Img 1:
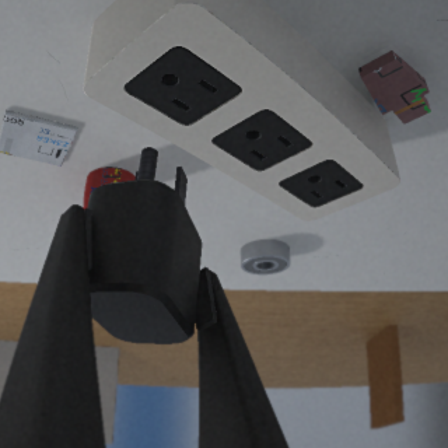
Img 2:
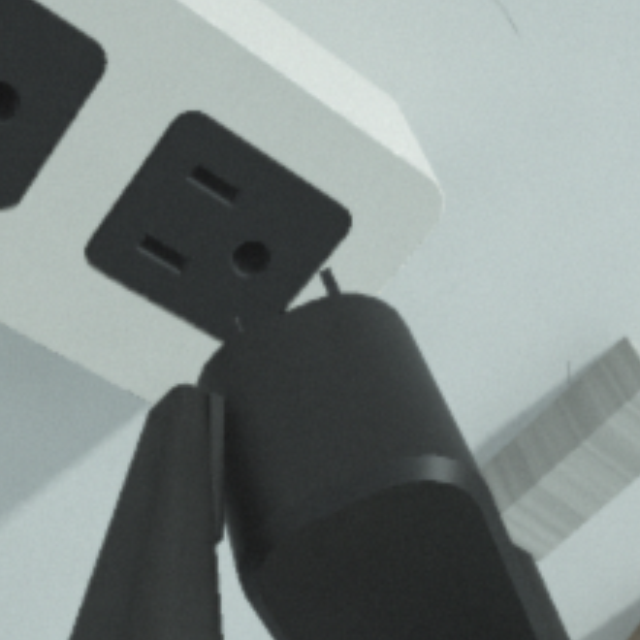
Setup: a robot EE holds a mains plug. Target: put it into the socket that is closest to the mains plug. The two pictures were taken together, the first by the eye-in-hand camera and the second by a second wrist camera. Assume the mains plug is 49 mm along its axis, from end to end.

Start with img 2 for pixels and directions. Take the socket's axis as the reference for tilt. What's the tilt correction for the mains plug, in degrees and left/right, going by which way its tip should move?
4° right
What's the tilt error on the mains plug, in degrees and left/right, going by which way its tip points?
4° left
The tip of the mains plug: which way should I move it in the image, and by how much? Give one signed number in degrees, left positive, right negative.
-4°
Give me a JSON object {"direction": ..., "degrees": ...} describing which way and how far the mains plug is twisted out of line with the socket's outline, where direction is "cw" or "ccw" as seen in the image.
{"direction": "cw", "degrees": 30}
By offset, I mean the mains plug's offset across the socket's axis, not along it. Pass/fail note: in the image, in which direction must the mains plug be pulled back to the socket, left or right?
Left
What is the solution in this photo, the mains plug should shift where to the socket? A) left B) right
A
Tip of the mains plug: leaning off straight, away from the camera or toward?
Toward
